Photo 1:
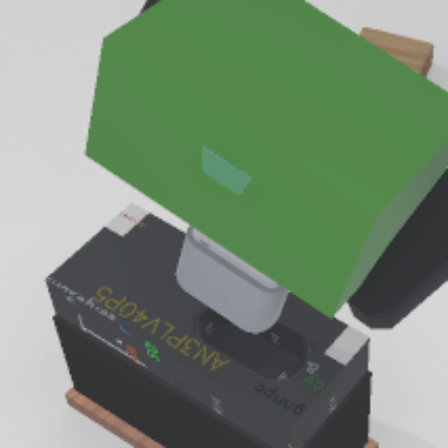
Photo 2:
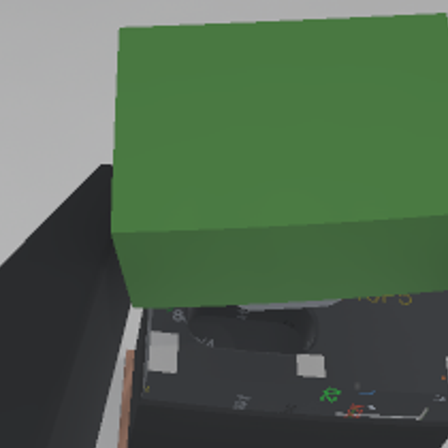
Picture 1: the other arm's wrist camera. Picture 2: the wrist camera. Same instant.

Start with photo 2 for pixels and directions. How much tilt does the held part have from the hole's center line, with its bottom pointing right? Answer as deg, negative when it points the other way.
+8

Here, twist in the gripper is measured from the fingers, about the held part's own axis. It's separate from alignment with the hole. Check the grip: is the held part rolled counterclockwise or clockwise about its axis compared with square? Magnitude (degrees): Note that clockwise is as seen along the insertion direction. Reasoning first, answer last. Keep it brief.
Across its bottom, its midline runs from (232, 289) to (342, 282)
Square in the fingers, that would run from (232, 285) to (343, 286)
So it's rolled about 4° counterclockwise
=> 4° counterclockwise

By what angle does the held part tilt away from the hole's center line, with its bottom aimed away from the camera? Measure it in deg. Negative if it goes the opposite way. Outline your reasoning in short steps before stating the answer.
If it were straight, the held part would be seen about 37° from end-on
It's seen about 25° from end-on
Its top leans 37 - 25 = 12° closer to the camera, so its bottom points farther from the camera
=> +12

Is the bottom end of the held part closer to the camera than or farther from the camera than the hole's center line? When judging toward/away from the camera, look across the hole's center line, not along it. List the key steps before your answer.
Photo 2: bottom at (287, 286), hole at (252, 321)
Photo 1: bottom at (227, 296), hole at (253, 336)
Let g be the gap along the axis, d the offset away from photo 2's camera, and s the offset to the right in photo 2
s ≈ 3.3 mm
In photo 2 it looks 6.9 mm out along the axis: 0.57 g + 0.82 d - 0.01 s = 6.9
In photo 1 it looks 6.7 mm out along the axis: 0.6 g - 0.42 d + 0.68 s = 6.7
Solving: g = 9.0 mm, d = 2.2 mm
=> farther
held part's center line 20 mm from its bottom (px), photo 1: (254, 212)
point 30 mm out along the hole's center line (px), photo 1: (242, 213)
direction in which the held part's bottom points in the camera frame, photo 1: [-0.32, 0.59, 0.74]
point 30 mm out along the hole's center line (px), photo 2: (293, 205)
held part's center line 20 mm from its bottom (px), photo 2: (289, 225)
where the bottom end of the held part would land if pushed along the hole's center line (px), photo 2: (275, 317)
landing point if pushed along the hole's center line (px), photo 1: (230, 330)
